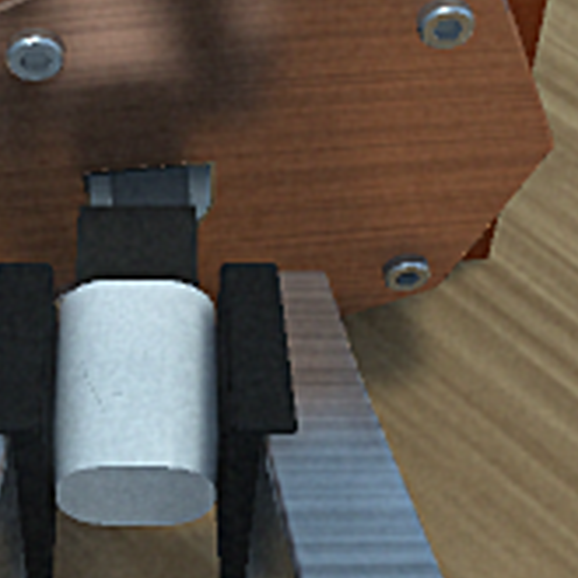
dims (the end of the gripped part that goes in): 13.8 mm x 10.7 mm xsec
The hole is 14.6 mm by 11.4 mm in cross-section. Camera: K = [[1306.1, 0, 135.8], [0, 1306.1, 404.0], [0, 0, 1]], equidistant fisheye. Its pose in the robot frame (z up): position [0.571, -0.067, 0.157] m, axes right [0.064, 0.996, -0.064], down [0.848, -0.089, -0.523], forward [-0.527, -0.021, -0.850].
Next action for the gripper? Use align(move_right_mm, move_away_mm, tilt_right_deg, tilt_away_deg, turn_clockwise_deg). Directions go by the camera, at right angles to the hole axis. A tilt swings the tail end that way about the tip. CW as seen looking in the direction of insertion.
align(2.0, -0.3, 4, 1, -4)

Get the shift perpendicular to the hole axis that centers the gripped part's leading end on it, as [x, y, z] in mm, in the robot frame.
[0.0, 2.0, 0.3]

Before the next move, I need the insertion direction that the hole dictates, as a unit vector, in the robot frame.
[-1.00, 0.00, 0.00]

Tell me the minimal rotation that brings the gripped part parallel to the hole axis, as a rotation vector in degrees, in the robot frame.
[0, 1, 4]

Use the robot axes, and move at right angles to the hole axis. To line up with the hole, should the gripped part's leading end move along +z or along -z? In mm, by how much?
0.3 mm +z

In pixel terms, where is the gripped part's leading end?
(137, 232)

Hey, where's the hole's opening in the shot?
(151, 201)

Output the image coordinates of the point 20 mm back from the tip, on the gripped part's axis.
(136, 369)

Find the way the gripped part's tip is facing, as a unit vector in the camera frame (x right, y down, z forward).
[0.01, -0.84, 0.54]

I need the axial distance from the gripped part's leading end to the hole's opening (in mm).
4.5

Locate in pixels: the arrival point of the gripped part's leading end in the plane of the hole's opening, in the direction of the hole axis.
(135, 204)
